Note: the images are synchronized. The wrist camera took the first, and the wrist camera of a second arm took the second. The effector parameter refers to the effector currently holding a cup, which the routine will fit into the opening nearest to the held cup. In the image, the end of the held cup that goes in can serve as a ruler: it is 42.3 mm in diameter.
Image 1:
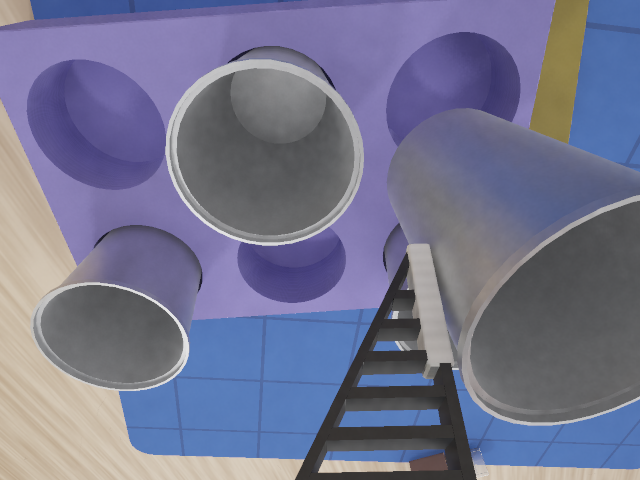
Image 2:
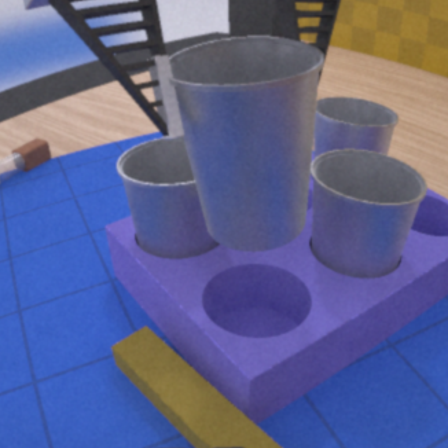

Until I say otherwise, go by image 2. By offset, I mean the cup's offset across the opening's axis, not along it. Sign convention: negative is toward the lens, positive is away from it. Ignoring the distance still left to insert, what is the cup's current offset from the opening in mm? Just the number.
15
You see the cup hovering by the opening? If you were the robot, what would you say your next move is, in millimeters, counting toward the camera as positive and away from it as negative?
+15 mm
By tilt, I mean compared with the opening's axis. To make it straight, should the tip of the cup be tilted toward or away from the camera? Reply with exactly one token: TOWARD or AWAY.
TOWARD
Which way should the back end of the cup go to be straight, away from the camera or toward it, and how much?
Away from the camera, 5 degrees.
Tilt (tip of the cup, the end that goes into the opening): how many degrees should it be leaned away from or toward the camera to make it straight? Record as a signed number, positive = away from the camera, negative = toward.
-5°
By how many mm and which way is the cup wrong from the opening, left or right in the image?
2 mm left
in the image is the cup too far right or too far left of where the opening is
too far left
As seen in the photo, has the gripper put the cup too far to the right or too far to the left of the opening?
It has put it too far to the left.
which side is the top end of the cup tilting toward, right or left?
left
